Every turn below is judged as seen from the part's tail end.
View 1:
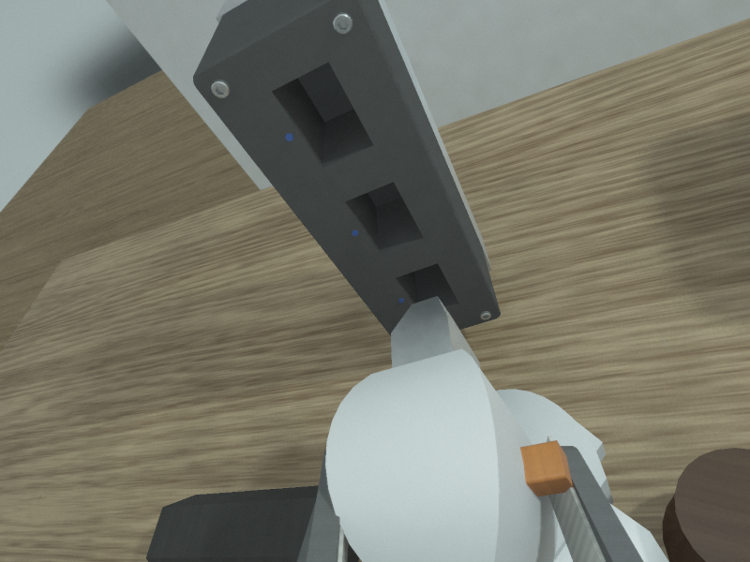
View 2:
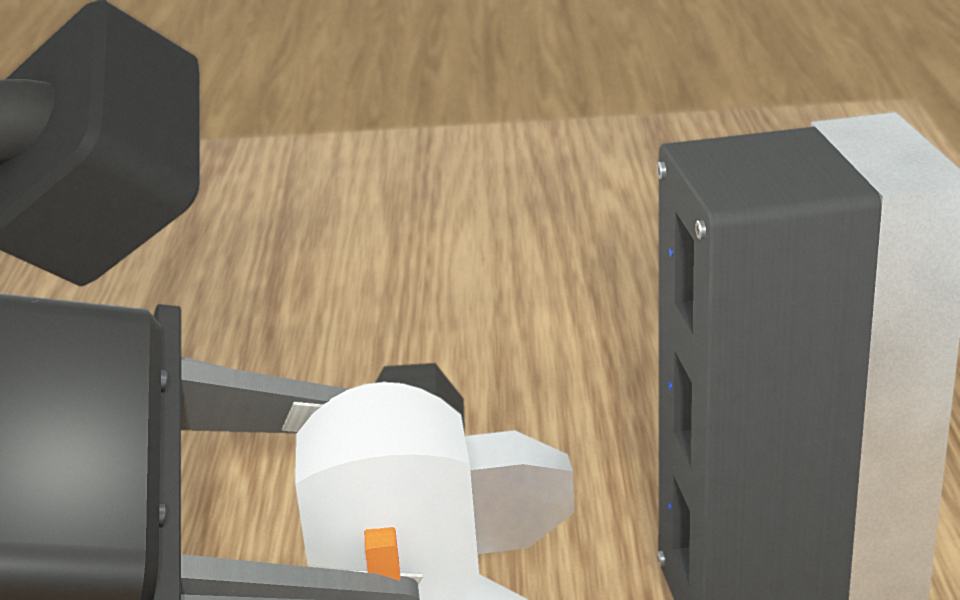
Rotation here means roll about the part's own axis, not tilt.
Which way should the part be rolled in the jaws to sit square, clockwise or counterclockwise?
Clockwise
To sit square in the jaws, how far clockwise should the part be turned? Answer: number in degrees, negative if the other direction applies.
27
